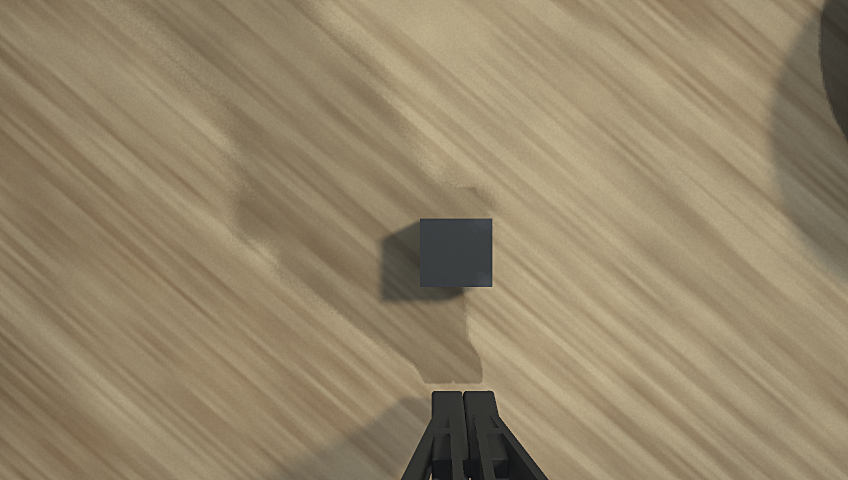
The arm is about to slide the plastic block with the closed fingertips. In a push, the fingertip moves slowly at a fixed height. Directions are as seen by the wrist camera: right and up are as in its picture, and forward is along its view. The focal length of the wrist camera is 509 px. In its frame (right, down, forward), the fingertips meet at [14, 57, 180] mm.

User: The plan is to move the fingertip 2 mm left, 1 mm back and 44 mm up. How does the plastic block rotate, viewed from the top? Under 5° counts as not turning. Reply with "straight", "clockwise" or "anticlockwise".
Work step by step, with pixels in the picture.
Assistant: The push goes from [462, 401] to [457, 276].
In the picture, it goes mostly up.
The center of mass is at [455, 251].
The push's line passes through the center of mass.
Pushing up, through the center of mass, slides it with almost no turn.
Answer: straight
